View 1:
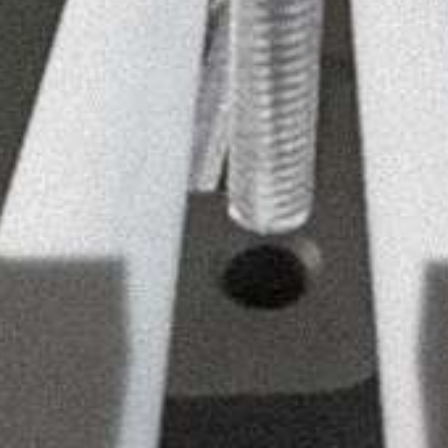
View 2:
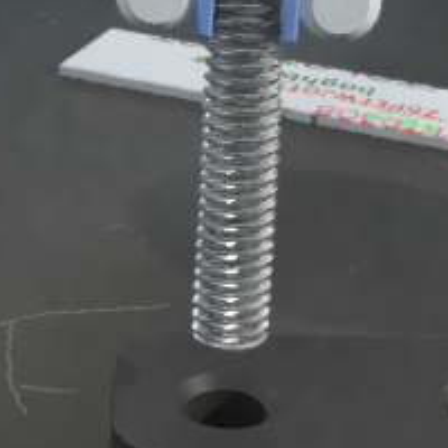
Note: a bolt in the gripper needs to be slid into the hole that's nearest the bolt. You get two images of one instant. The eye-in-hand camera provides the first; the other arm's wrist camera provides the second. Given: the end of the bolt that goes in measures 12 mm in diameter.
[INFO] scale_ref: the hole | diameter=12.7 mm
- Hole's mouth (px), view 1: (266, 266)
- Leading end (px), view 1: (269, 204)
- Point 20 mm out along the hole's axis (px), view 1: (268, 158)
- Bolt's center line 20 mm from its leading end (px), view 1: (273, 94)
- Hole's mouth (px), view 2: (226, 399)
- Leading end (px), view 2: (229, 335)
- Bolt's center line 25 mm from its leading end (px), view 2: (238, 184)
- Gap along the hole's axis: 11 mm
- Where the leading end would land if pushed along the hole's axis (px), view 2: (225, 400)
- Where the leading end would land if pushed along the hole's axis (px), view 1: (268, 265)
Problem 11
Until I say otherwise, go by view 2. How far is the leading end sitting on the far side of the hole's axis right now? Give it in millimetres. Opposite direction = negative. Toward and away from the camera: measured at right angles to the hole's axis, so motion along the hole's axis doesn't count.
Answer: 0
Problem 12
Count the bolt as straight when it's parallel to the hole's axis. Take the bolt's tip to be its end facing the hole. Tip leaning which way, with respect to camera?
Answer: Toward the camera.
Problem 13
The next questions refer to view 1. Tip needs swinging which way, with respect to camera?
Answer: Toward the camera.
